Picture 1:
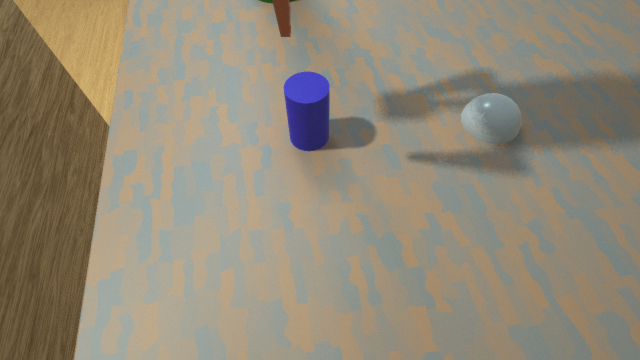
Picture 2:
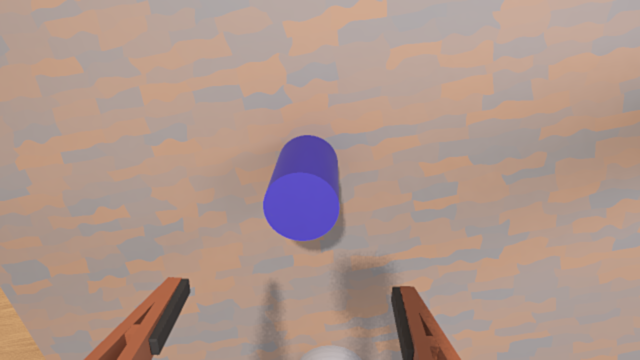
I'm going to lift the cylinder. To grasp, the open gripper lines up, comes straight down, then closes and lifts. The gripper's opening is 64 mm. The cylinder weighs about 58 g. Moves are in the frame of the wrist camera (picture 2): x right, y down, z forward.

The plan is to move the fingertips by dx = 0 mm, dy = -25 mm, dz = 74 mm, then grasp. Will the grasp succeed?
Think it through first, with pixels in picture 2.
Open fingertips: (238, 197) and (366, 202)
Their height above the table: 53 mm
Way in: clear.
The fingers overlap it by 7 mm from their tips.
Width at the pads: 36 mm
Once gripped, the pads press on it head-on.
Weight: about 58 g
Center of mass: (305, 183), 1 mm horizontally from the middle of where it's gripped
The pads can hold that.
Answer: Yes.

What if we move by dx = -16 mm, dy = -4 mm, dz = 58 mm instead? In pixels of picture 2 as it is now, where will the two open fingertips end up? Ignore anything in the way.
(195, 244) and (334, 249)
